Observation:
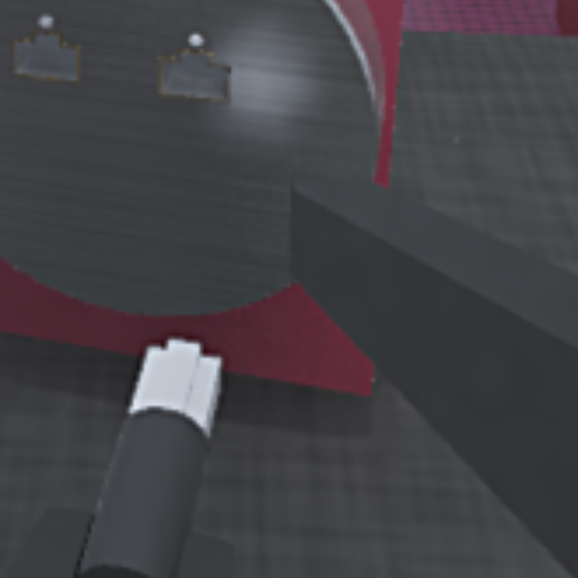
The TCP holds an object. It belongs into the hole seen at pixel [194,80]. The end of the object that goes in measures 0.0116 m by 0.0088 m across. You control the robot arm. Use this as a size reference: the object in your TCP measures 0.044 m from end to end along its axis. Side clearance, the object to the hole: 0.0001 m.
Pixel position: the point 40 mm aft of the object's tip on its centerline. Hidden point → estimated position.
(129, 575)
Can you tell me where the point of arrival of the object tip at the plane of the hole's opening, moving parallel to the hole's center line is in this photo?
(223, 223)
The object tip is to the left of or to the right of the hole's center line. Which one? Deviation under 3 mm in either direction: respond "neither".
Right
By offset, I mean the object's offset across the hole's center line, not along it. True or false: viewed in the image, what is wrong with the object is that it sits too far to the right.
True
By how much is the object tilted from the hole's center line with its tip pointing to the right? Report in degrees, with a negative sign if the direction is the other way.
0
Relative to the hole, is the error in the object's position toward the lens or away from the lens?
Away from the lens
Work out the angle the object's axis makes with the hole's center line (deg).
0°
